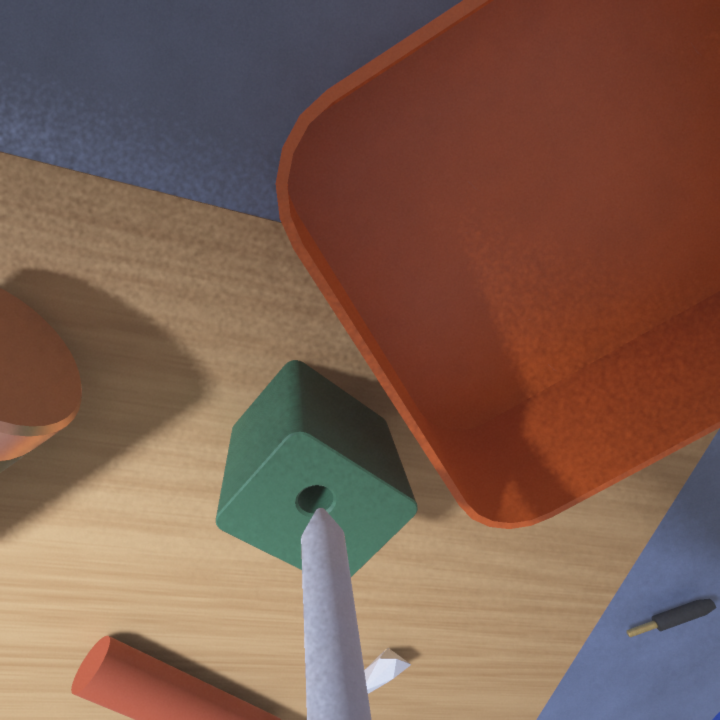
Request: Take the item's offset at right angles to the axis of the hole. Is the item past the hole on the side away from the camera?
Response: No
